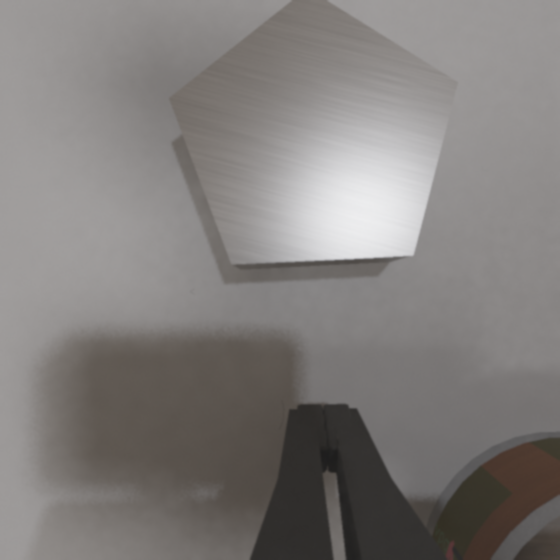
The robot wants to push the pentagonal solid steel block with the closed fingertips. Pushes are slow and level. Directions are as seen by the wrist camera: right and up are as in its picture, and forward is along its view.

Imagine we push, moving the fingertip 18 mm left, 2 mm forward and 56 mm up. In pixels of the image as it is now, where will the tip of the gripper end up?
[258, 214]

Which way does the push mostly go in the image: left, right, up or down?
up

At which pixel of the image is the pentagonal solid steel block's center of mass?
[312, 151]

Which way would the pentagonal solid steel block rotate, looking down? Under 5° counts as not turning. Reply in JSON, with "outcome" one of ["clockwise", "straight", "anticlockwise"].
{"outcome": "clockwise"}
